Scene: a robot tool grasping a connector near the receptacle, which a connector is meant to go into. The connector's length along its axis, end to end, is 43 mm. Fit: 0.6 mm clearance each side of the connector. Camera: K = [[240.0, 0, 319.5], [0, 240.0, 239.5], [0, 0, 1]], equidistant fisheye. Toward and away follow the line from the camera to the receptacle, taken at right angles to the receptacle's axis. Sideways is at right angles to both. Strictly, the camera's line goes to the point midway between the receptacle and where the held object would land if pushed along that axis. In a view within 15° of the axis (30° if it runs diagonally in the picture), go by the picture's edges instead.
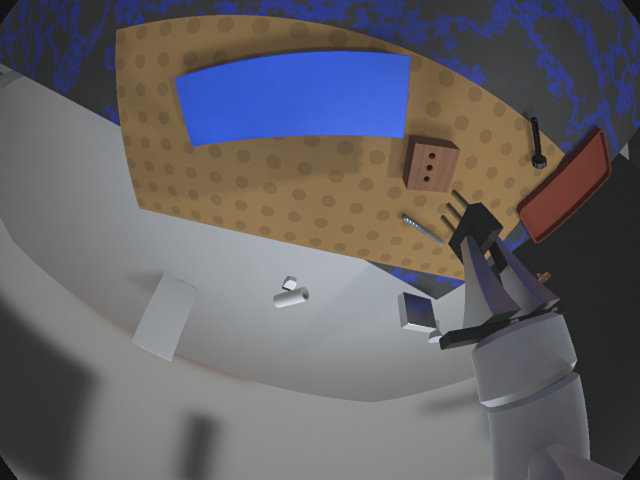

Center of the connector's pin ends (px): (447, 205)
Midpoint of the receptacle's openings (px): (429, 167)
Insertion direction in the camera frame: [0.08, -0.69, 0.71]
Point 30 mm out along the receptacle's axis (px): (440, 185)
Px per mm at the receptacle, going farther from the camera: 0.9
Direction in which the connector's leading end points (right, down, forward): [-0.28, -0.72, 0.63]
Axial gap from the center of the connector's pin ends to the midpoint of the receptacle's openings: 0.055 m
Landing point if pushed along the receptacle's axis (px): (427, 169)
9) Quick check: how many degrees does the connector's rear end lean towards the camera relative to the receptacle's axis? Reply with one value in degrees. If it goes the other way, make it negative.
-18
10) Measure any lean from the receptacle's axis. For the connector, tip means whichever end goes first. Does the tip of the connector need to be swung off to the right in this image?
Yes.
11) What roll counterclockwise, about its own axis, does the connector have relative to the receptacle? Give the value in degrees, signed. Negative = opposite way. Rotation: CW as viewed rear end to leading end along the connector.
-1
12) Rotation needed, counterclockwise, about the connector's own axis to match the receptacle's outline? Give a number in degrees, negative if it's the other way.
1
